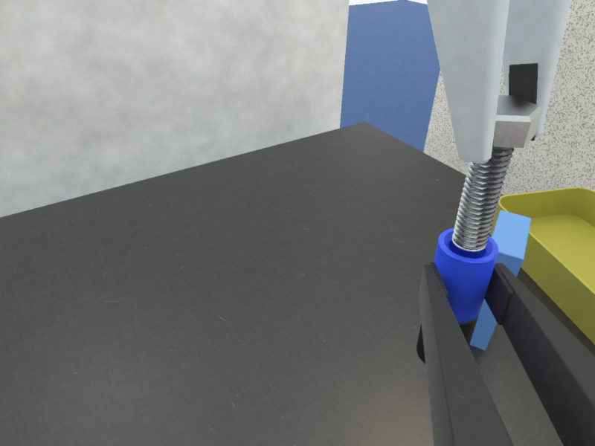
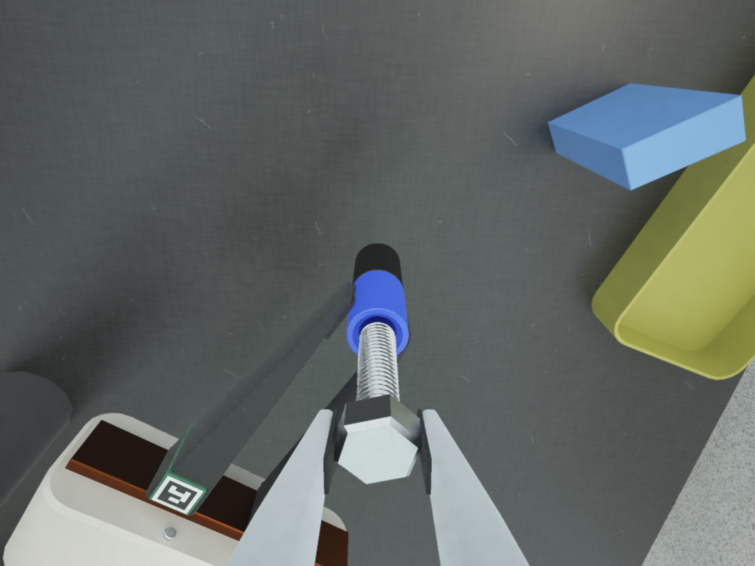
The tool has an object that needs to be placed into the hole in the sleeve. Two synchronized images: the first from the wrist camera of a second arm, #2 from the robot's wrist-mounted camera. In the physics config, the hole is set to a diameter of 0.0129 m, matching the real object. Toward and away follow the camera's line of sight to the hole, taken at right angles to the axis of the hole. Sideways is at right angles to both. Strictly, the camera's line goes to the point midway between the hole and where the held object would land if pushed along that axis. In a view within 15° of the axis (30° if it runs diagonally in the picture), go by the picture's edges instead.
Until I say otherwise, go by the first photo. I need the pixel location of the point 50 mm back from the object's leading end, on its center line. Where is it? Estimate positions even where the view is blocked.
(503, 107)

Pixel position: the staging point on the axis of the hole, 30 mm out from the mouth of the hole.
(487, 169)

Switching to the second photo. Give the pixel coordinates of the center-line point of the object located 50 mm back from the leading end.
(377, 452)

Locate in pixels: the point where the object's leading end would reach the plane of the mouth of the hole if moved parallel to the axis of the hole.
(377, 335)

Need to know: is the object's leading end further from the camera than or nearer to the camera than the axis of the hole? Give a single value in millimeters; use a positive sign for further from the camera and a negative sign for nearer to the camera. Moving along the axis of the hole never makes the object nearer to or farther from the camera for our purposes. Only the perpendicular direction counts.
0.0

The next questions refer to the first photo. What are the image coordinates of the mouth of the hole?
(468, 243)

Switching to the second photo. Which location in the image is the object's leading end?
(377, 336)

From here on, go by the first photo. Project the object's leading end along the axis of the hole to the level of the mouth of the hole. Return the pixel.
(468, 243)

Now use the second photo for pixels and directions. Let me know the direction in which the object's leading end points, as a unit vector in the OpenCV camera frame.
[0.00, -0.43, 0.90]

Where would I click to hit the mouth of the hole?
(377, 335)

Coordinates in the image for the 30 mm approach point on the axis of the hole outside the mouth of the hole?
(377, 394)

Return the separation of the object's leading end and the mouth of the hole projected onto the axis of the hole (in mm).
0.5 mm

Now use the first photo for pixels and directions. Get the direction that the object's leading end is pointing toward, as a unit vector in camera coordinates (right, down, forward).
[0.03, 0.81, 0.58]

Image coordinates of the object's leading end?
(468, 242)

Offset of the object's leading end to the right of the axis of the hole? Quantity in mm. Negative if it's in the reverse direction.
0.0
